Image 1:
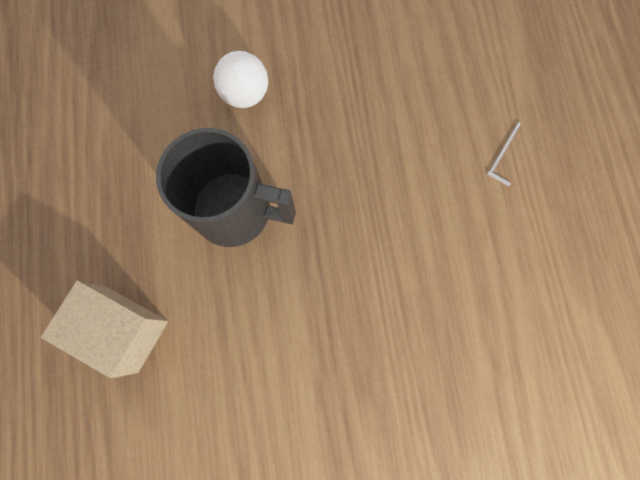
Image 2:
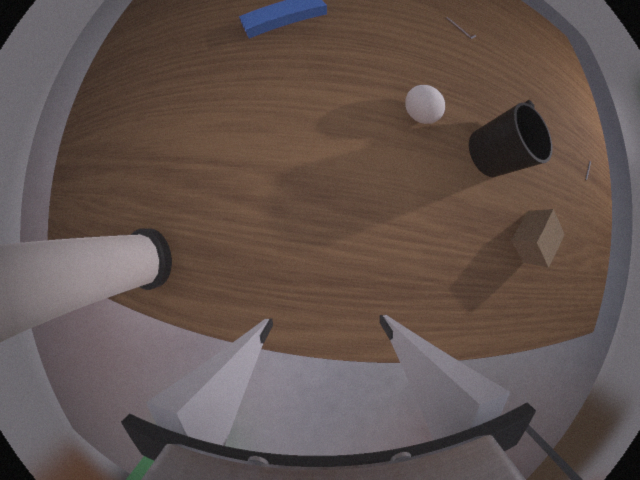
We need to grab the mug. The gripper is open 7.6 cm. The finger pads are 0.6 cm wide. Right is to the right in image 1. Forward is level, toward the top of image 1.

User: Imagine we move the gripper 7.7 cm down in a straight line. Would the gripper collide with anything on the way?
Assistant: No.
